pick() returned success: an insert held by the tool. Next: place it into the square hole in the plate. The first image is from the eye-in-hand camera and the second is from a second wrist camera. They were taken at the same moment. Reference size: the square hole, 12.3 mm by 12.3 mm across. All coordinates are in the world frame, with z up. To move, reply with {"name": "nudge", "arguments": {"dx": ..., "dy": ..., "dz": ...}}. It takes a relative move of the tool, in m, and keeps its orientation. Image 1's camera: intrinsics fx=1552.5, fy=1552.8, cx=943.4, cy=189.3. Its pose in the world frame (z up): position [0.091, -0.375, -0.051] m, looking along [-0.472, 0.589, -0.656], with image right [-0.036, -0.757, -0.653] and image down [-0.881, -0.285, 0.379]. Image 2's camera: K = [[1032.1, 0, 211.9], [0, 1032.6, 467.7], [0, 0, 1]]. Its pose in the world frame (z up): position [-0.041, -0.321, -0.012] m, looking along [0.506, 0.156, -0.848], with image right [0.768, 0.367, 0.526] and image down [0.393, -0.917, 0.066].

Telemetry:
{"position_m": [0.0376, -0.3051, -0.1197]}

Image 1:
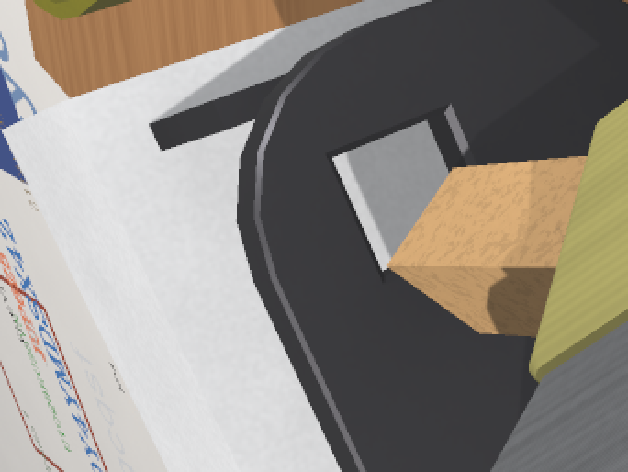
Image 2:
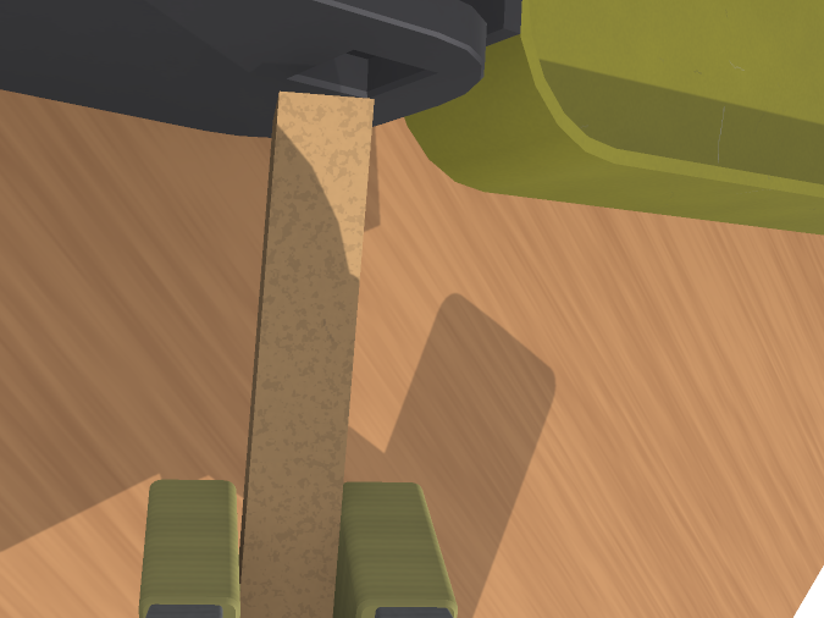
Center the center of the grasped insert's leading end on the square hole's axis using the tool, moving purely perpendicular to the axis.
{"name": "nudge", "arguments": {"dx": 0.0059, "dy": 0.0025, "dz": -0.0004}}

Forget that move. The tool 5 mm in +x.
{"name": "nudge", "arguments": {"dx": 0.0050, "dy": 0.0000, "dz": 0.0000}}
